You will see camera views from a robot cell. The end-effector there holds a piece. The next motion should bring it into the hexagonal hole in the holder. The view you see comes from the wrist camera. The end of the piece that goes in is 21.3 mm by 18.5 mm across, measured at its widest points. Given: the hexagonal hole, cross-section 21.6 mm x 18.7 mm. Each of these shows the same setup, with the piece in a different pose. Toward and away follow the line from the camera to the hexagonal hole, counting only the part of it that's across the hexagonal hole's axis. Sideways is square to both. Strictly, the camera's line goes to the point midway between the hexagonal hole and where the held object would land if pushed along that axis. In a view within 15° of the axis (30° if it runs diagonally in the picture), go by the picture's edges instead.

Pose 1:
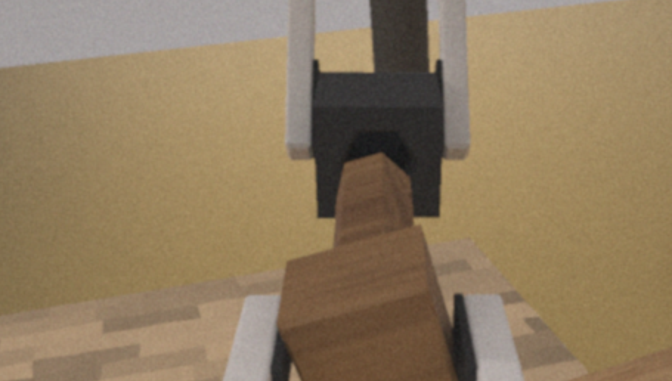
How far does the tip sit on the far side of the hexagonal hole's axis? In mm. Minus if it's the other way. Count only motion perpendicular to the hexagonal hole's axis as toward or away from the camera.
1.7
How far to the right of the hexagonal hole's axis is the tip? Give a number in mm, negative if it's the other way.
-1.6
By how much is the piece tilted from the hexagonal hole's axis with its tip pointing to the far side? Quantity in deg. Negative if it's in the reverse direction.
-2
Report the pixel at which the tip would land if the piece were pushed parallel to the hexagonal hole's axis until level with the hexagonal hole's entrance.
[373, 170]
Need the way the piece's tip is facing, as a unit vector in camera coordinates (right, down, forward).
[-0.03, -0.54, 0.84]

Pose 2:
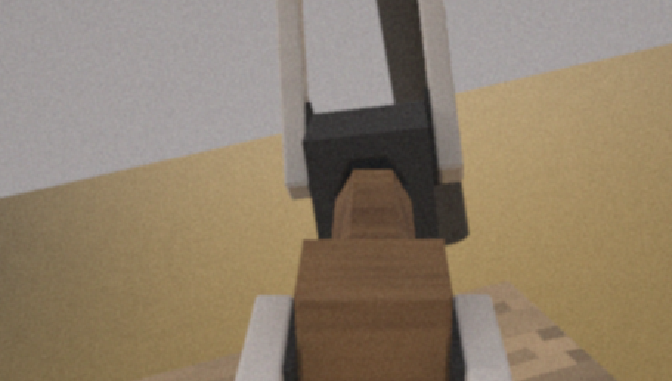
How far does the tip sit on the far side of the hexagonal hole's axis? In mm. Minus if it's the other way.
-1.9
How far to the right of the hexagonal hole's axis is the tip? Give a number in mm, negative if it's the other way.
0.5
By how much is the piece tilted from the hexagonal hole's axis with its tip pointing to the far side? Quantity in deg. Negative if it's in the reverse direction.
-3
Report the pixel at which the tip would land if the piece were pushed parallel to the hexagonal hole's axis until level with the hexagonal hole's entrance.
[374, 184]
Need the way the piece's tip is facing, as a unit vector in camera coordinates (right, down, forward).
[-0.03, -0.49, 0.87]

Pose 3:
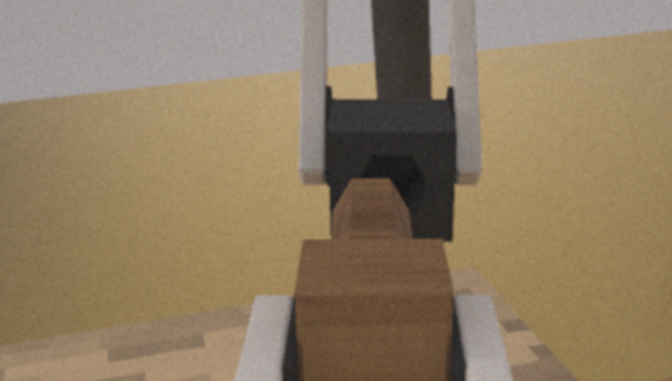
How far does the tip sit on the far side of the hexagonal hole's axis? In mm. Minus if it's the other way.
2.1
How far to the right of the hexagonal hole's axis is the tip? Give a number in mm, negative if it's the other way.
-6.4
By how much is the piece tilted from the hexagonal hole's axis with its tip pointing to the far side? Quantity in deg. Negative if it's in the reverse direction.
2
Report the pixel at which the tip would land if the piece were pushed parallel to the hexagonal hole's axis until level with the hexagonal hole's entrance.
[370, 196]
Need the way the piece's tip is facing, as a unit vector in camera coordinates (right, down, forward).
[-0.04, -0.46, 0.89]

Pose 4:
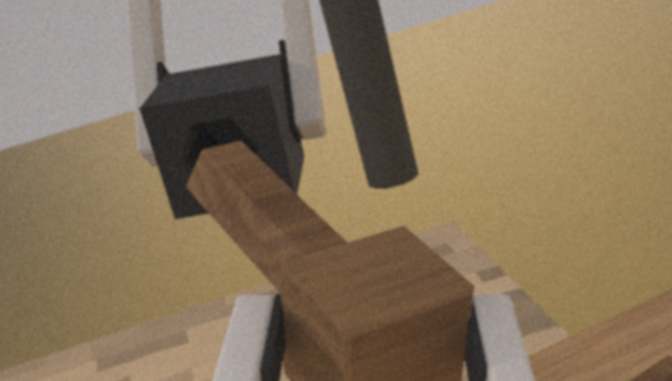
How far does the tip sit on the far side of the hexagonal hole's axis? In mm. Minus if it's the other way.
-3.5
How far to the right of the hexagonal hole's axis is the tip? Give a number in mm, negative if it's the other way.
2.7
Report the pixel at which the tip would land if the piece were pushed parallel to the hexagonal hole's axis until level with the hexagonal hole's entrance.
[233, 148]
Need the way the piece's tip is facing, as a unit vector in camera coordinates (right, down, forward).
[-0.55, -0.55, 0.63]

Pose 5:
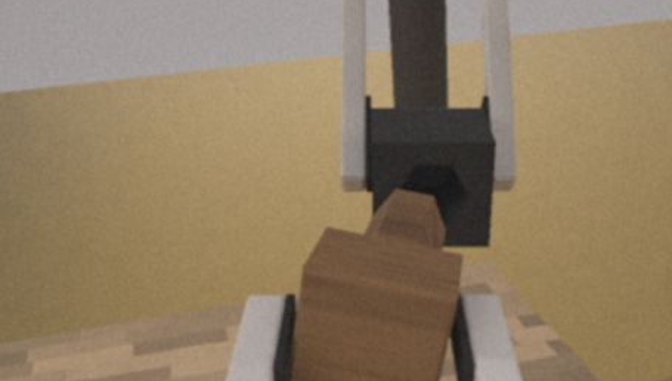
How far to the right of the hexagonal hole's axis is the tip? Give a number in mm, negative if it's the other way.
-7.8
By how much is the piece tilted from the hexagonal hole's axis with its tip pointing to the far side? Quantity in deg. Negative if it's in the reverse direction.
7
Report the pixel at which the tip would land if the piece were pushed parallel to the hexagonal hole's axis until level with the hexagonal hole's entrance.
[406, 196]
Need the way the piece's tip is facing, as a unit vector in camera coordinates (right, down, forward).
[0.10, -0.40, 0.91]

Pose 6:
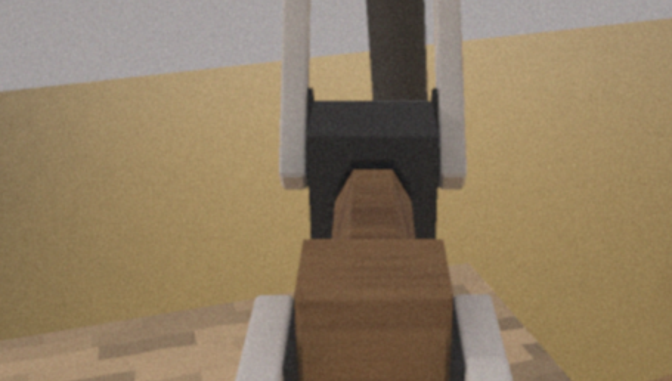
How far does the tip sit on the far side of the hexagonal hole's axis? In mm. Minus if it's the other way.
0.0
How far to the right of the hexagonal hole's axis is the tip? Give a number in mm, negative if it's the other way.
0.0
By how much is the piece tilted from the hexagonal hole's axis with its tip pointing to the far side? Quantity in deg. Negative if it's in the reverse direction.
0
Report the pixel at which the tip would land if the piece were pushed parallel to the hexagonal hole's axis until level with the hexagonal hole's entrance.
[373, 194]
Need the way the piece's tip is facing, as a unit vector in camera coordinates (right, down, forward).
[-0.03, -0.49, 0.87]
